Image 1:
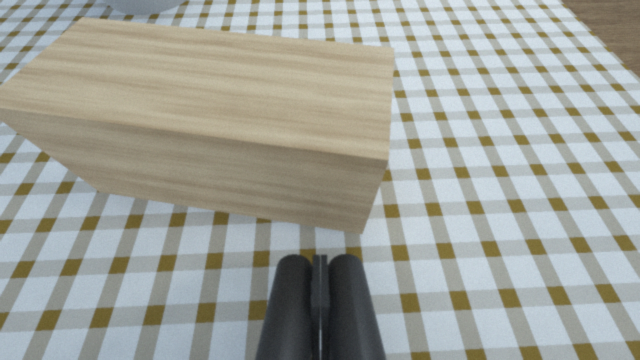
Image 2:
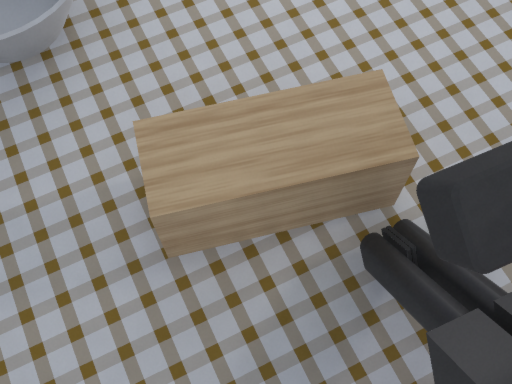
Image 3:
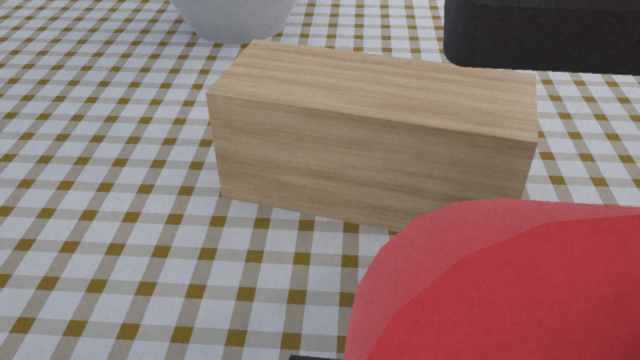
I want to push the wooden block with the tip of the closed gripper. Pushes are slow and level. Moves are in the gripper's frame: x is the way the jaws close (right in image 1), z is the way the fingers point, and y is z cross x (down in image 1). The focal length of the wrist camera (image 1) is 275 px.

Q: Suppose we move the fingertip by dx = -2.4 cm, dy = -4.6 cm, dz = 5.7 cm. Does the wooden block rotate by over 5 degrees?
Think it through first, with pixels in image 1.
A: The push goes from (320, 281) to (271, 130).
In image 1, it goes mostly up.
The center of mass is at (227, 129). Projected to the push's height, it's at (237, 153).
The push's line passes right of the center of mass.
Pushing up, right of the center of mass, turns it counterclockwise.
Answer: Yes.
